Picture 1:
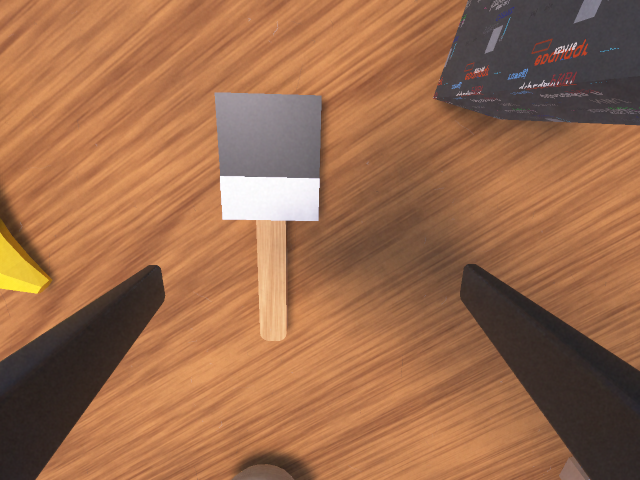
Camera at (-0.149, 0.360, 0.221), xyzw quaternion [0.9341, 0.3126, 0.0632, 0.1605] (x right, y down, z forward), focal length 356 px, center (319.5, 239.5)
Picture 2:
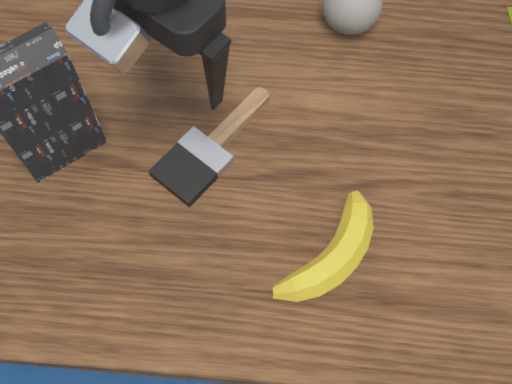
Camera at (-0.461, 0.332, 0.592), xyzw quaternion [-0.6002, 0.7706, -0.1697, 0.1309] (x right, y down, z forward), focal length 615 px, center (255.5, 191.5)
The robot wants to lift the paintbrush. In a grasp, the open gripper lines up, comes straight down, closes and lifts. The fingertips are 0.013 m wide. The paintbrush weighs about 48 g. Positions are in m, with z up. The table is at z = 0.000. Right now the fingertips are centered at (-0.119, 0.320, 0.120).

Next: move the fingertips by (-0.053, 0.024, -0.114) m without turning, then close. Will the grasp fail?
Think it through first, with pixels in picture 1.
Open fingertips: (180, 109) and (347, 110)
Their height above the table: 0.006 m
Way in: clear.
The fingers overlap it by 0.006 m from their tips.
Width at the pads: 0.057 m
Once gripped, the pads press on it head-on.
Weight: about 48 g
Center of mass: (271, 203), 0.054 m horizontally from the middle of where it's gripped
The pads can hold that.
Answer: No

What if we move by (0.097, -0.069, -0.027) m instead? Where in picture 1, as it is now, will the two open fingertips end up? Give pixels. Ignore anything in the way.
(292, 464) and (481, 461)

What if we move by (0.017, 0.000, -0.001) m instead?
(211, 309) and (498, 308)

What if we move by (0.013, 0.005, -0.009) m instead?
(213, 280) and (488, 279)

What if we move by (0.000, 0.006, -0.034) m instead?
(204, 232) and (439, 231)
